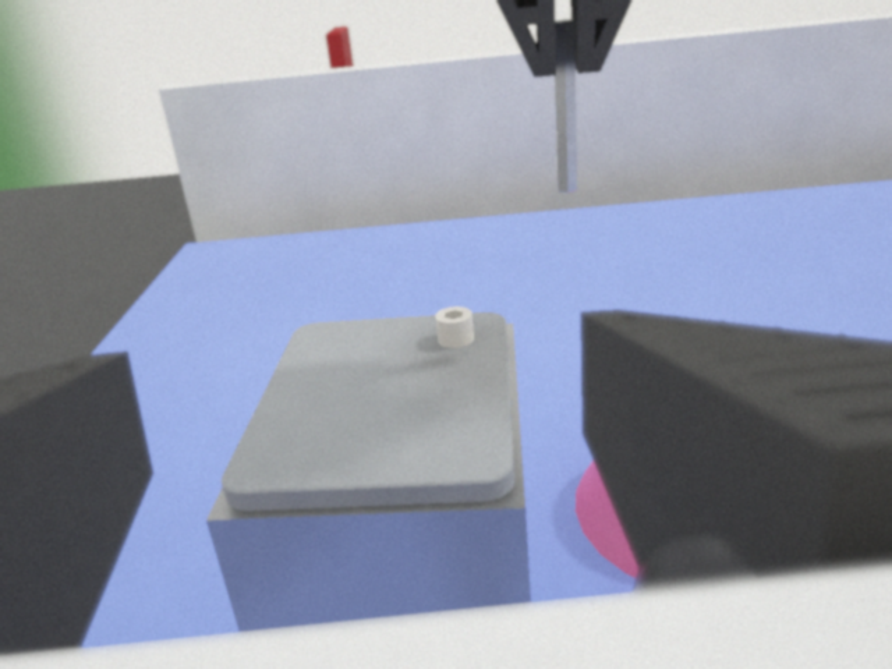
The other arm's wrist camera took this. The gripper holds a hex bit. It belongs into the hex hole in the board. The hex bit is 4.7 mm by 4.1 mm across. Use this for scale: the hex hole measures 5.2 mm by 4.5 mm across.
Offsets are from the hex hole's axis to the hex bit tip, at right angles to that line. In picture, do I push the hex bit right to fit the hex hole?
No
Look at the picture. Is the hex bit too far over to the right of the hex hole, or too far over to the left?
right
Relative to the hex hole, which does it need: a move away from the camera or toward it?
away
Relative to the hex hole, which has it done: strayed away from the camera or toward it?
toward
